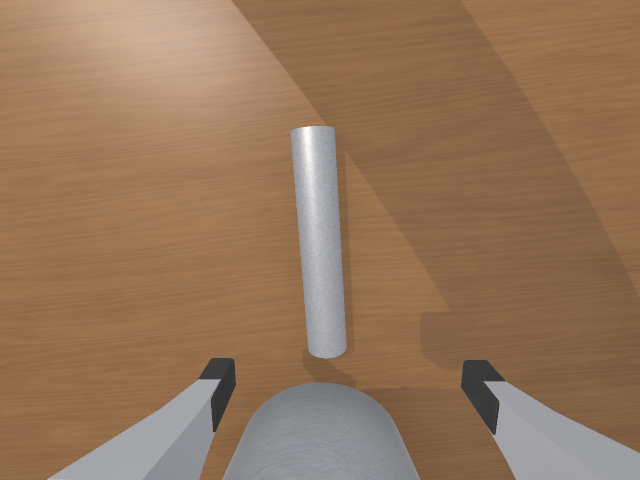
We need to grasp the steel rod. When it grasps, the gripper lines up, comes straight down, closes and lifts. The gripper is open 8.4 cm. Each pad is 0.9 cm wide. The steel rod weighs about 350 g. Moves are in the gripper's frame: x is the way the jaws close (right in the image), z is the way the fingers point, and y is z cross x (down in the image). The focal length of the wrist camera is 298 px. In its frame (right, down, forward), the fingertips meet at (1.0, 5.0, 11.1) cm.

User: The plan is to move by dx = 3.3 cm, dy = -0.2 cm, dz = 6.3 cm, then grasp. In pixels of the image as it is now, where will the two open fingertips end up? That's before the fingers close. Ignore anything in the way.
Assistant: (323, 300) and (469, 301)

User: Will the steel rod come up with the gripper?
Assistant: No.

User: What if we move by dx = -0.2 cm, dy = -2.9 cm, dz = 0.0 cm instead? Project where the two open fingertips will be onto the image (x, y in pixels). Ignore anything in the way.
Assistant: (224, 299) and (462, 300)

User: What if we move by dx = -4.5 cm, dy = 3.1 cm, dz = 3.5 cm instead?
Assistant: (170, 382) and (335, 383)

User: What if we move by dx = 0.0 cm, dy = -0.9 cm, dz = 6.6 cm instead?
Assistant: (267, 287) and (411, 287)

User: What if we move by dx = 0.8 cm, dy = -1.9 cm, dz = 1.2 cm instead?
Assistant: (260, 310) and (471, 312)

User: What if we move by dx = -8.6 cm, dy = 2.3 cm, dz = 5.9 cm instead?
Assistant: (119, 342) and (262, 343)

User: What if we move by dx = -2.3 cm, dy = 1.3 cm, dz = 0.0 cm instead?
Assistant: (176, 401) and (396, 403)
